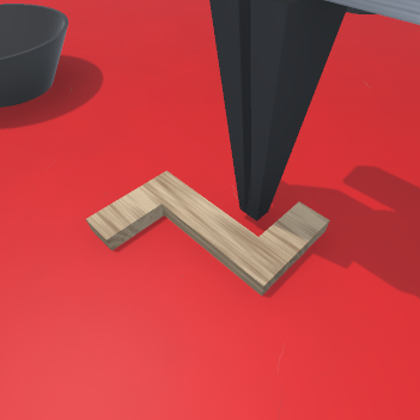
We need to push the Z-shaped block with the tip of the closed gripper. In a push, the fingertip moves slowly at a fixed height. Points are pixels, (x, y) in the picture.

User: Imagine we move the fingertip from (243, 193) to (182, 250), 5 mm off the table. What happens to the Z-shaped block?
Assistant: It slides along with almost no turn.
